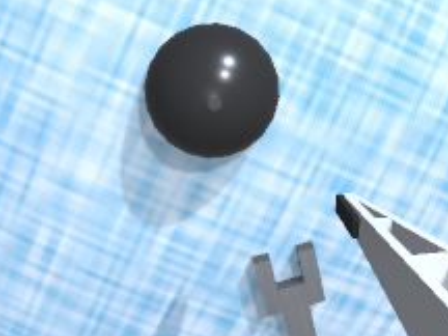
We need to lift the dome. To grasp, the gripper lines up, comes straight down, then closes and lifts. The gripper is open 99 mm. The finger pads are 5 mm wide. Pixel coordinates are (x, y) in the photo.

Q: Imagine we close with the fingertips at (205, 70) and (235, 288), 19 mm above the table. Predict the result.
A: A finger hits the dome on the way in.
